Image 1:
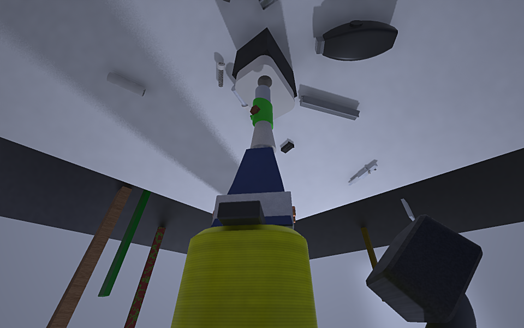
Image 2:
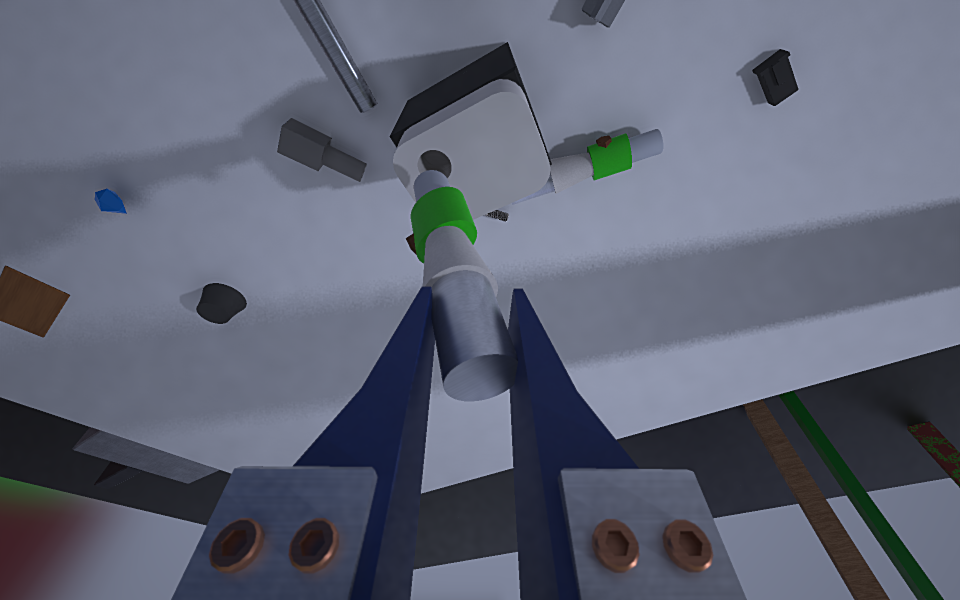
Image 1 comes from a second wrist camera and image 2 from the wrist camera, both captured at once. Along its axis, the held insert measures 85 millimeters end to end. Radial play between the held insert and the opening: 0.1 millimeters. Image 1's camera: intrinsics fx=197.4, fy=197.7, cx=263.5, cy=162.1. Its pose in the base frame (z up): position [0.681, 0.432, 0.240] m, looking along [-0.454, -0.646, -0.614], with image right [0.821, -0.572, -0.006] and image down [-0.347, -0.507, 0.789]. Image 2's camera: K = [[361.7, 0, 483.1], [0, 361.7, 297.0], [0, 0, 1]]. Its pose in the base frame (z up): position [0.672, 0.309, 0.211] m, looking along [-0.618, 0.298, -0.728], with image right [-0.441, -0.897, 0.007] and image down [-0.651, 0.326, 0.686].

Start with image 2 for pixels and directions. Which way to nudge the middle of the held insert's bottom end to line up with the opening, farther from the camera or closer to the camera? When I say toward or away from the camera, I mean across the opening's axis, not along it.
closer
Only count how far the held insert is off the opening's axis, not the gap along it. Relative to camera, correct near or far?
Near
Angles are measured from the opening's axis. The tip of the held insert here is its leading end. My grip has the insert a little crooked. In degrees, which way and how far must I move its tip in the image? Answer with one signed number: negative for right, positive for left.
-12°
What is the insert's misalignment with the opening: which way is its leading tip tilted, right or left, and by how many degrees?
Left, 12 degrees
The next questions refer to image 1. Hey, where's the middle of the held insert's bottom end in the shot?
[262, 90]
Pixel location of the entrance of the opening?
[264, 82]
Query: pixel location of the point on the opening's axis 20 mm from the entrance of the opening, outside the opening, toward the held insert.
[264, 95]
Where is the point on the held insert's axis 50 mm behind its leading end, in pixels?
[263, 139]
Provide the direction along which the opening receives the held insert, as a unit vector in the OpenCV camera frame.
[0.01, -0.79, 0.61]
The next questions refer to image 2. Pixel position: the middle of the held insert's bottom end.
[431, 186]
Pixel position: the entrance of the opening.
[434, 166]
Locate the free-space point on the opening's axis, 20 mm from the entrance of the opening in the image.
[429, 190]
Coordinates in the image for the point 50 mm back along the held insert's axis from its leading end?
[454, 271]
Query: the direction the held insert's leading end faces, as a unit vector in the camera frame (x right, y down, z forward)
[-0.23, -0.68, 0.69]
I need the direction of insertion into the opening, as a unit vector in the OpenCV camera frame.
[-0.01, -0.69, 0.73]
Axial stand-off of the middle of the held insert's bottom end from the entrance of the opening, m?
0.0130 m
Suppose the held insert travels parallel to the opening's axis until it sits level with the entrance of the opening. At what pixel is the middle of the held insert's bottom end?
[434, 171]
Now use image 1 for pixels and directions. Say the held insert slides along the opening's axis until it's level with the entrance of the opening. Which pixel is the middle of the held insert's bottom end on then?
[262, 82]
